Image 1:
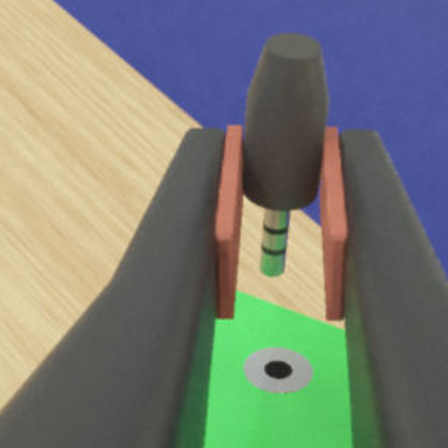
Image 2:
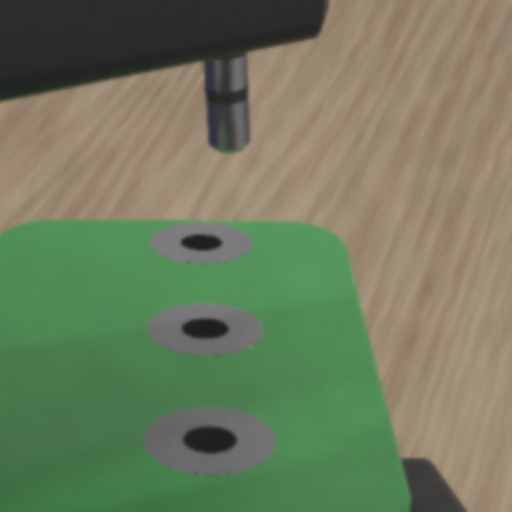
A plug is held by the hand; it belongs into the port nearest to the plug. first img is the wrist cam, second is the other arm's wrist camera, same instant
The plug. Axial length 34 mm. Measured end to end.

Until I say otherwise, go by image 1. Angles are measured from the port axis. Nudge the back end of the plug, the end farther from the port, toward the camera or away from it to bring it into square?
Away from it
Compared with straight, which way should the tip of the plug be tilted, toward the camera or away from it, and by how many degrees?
Toward the camera, 5°
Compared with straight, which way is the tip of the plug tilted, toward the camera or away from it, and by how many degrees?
Away from the camera, 5°
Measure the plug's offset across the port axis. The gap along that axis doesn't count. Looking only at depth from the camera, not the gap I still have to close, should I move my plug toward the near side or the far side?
Toward the near side.
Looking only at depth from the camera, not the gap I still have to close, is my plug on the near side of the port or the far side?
It's on the far side.
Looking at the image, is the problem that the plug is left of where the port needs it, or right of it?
It's left of it.
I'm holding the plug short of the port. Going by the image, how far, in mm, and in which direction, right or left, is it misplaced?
2.4 mm, left
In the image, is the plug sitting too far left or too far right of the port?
Left
